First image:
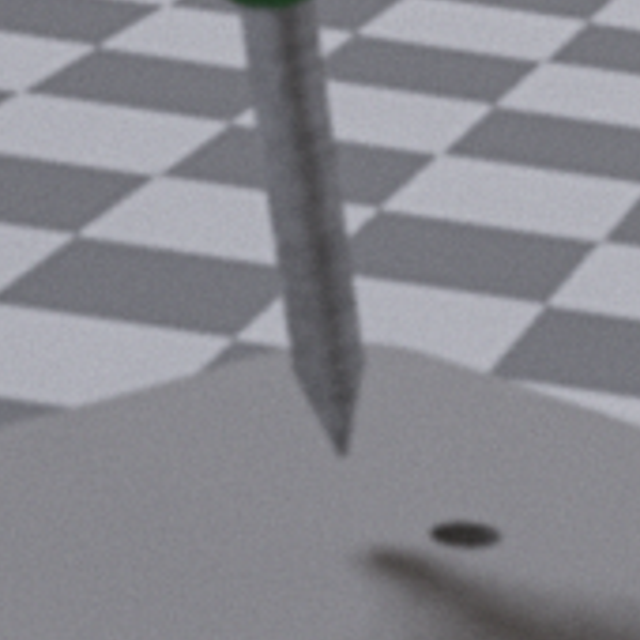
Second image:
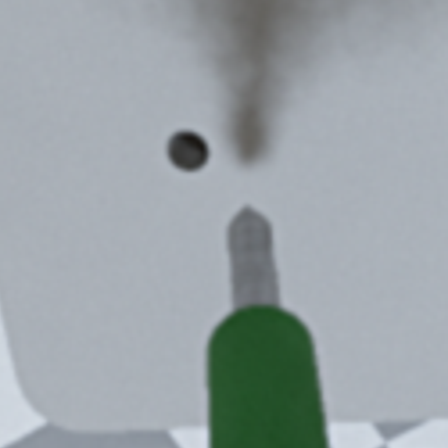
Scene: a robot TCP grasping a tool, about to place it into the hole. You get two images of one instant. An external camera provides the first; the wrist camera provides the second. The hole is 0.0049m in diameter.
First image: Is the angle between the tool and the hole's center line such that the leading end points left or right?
right
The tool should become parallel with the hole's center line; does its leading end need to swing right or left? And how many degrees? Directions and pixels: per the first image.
10° left
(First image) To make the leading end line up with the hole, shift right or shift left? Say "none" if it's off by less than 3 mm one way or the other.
right
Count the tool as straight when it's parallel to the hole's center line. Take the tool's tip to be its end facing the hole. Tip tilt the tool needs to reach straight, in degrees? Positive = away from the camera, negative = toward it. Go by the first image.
-12°
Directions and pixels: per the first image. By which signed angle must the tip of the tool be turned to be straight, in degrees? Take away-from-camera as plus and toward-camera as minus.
-12°
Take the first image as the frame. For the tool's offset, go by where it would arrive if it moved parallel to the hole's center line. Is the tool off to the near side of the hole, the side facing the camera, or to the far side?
near
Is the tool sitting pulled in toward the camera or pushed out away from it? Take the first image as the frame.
Pulled in toward the camera, 2.6 mm.
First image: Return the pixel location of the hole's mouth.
[465, 535]
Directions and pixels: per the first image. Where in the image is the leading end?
[341, 454]
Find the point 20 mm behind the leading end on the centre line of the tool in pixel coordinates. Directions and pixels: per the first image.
[303, 189]
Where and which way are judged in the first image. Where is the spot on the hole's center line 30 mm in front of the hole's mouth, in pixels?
[501, 110]
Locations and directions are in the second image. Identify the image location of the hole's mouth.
[187, 151]
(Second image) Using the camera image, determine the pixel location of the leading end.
[247, 208]
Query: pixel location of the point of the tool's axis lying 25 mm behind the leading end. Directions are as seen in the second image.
[256, 303]
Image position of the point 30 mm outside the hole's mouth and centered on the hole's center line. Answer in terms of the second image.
[105, 264]
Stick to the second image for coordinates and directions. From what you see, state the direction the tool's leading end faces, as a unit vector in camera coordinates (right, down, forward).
[0.00, -0.34, 0.94]
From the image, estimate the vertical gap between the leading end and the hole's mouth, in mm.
6.3
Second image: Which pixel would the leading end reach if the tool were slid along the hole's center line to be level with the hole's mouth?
[260, 185]
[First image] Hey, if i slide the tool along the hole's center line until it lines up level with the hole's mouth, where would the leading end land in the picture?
[335, 542]
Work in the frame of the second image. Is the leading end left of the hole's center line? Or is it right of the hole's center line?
right
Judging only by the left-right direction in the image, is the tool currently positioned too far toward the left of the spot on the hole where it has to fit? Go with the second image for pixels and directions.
No
